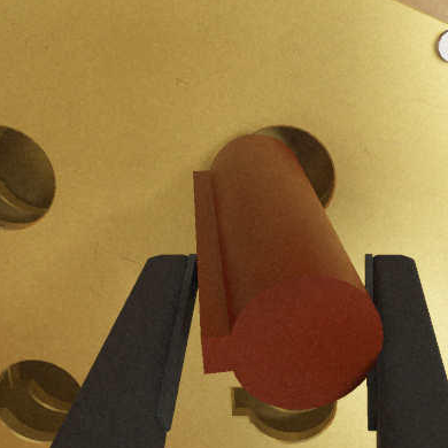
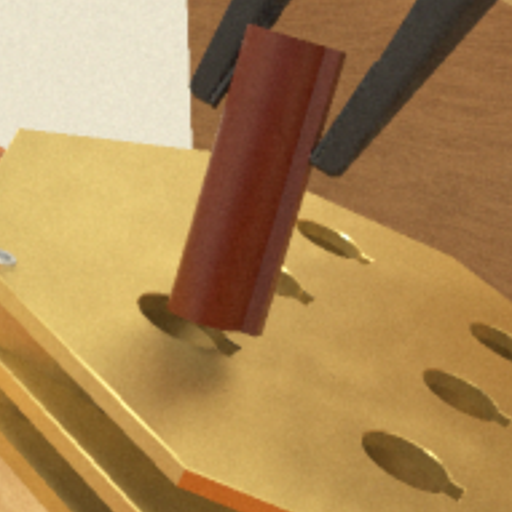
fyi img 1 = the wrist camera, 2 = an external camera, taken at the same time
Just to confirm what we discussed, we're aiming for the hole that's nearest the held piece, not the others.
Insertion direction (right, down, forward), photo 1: [0.00, -0.32, 0.95]

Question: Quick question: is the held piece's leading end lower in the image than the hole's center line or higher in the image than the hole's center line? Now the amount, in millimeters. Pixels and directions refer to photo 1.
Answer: 0.5 mm higher
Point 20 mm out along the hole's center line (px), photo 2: [218, 247]

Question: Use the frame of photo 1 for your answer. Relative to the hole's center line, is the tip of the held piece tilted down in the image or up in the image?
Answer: Up
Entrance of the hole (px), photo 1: [282, 178]
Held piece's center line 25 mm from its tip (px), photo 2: [237, 215]
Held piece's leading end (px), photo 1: [256, 179]
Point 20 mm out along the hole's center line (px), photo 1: [273, 197]
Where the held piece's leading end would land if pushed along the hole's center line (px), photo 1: [258, 176]
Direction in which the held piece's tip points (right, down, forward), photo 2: [-0.28, 0.94, 0.17]

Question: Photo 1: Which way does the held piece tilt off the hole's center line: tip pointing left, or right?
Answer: Left
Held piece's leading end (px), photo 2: [207, 317]

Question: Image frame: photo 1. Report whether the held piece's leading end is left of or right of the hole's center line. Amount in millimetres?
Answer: 5.3 mm left
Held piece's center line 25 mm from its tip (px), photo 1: [269, 222]
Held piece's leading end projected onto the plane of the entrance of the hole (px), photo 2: [200, 331]
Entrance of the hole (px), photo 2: [182, 319]

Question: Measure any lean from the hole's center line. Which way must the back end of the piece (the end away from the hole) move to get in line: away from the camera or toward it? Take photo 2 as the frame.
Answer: Toward it

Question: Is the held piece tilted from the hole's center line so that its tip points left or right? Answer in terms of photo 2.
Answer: Right

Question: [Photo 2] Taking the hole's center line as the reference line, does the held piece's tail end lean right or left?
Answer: Left
